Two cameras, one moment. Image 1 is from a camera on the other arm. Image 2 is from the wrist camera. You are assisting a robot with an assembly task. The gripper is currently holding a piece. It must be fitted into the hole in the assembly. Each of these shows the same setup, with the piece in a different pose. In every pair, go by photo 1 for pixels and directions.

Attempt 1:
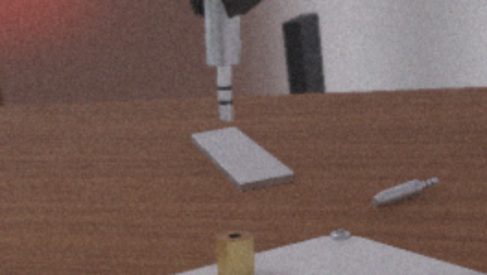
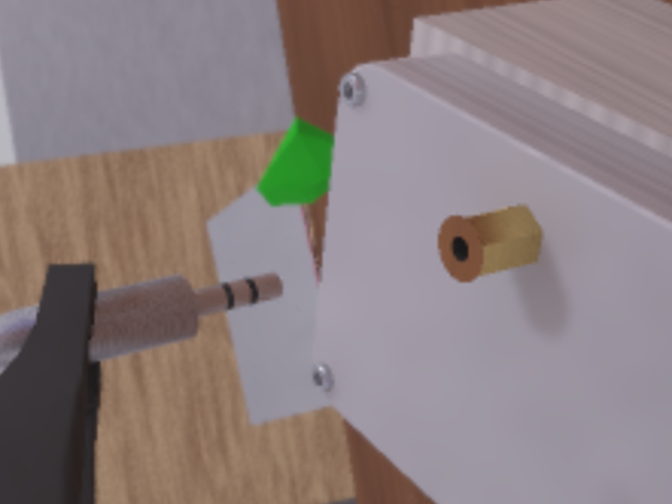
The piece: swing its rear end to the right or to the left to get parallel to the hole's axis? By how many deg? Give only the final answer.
0°
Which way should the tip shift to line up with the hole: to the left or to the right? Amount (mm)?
Right, 1 mm
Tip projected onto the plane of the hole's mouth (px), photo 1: x=231, y=235
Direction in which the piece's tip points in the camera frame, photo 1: [0.03, 0.96, 0.26]

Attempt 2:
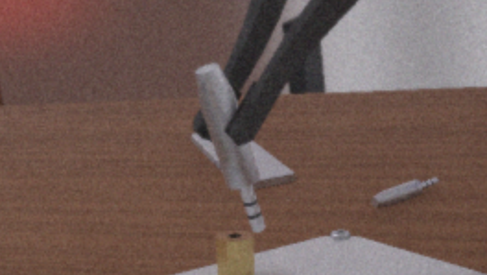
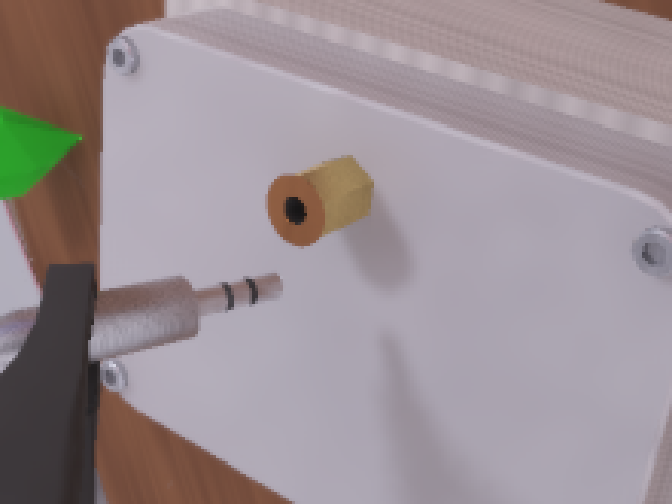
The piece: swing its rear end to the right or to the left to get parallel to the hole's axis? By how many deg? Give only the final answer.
Right, 14°
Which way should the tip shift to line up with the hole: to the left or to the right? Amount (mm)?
Left, 6 mm
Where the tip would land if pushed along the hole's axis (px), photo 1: x=259, y=242
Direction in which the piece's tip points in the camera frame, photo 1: [0.28, 0.85, 0.45]
